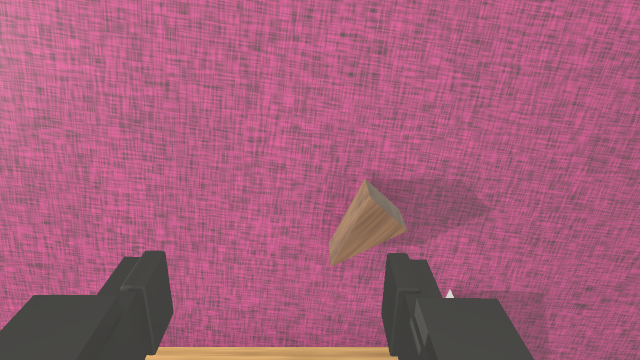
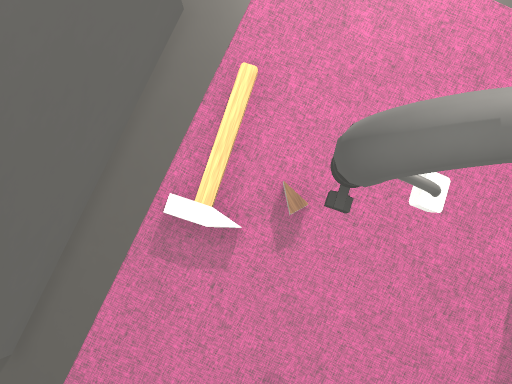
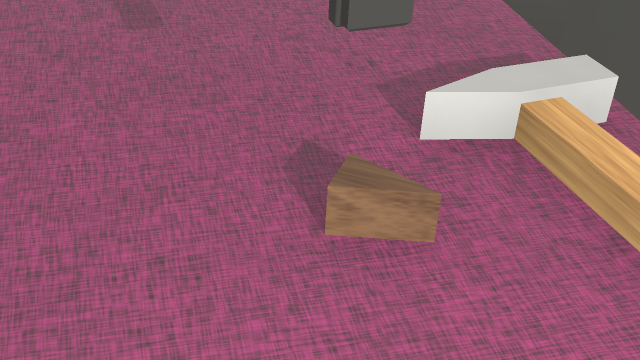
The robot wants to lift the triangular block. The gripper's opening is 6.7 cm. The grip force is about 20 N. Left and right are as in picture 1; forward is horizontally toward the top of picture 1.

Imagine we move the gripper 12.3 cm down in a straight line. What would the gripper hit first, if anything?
Nothing
